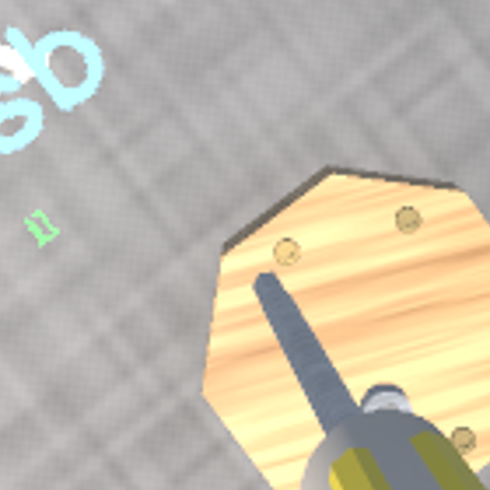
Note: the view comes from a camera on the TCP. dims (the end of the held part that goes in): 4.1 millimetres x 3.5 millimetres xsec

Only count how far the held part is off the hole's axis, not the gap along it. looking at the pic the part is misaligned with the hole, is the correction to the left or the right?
to the right
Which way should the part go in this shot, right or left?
It should go right.
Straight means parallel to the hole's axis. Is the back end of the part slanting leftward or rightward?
It slants rightward.
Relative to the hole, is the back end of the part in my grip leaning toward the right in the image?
Yes
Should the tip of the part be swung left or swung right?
It should be swung right.
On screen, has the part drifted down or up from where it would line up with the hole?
Up
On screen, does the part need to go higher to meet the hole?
No
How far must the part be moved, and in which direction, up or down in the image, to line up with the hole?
27 mm down
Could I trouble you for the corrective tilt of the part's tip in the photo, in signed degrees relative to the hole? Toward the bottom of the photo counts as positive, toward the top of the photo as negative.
+2.6°
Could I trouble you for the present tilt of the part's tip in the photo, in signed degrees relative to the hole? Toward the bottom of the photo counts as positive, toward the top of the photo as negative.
-2.6°
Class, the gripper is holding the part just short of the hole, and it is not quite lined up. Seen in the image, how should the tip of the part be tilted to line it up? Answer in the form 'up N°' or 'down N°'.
down 2.6°
